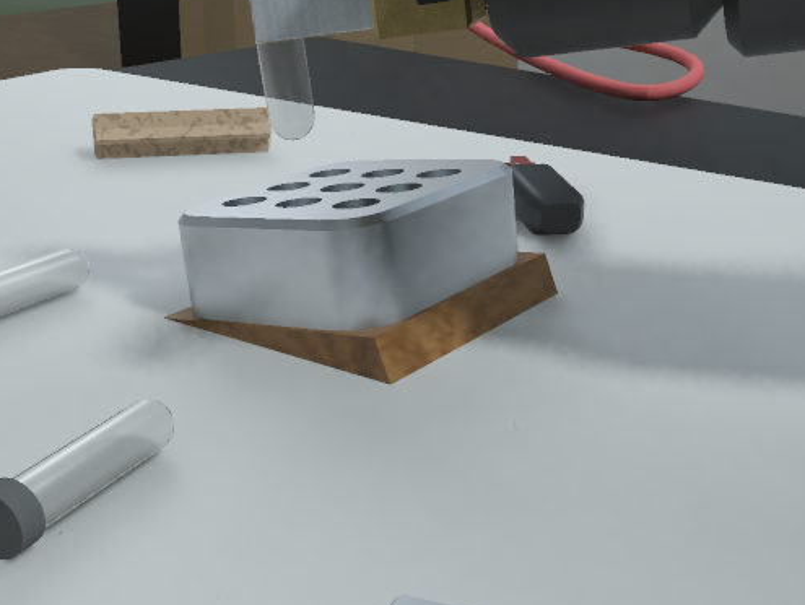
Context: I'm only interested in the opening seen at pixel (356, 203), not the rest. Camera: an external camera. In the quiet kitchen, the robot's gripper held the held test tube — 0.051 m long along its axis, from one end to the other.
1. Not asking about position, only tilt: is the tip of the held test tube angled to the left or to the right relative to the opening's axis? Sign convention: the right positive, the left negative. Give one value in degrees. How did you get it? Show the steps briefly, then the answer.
Tip at x=295, y=139
20 mm back along its center line: x=281, y=50
If it were straight, that would be at x=283, y=49
The difference has a component of 2.4 px to the left
At about 4.42 px/mm, that's 2.4 / 4.42 = 0.5 mm
Its back end leans asin(0.5 / 20) = 1° that way, so its tip points to the right
=> 1

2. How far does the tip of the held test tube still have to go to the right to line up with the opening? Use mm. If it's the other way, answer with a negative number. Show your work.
Tip at x=295, y=139, opening at x=356, y=203
Gap along the axis ≈ 15.6 mm
Pushed straight in, it lands at x=304, y=206
Its miss has a component of 52.0 px to the left
Scale that way ≈ 4.27 px/mm
Offset = 52.0 / 4.27 = 12.2 mm
=> 12.2

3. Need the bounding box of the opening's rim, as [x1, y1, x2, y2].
[331, 198, 380, 209]

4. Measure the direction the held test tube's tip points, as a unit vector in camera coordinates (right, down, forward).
[0.15, 0.91, 0.38]

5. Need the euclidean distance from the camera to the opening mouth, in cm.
31.7 cm

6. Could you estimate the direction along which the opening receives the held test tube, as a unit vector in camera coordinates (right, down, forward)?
[0.12, 0.92, 0.37]
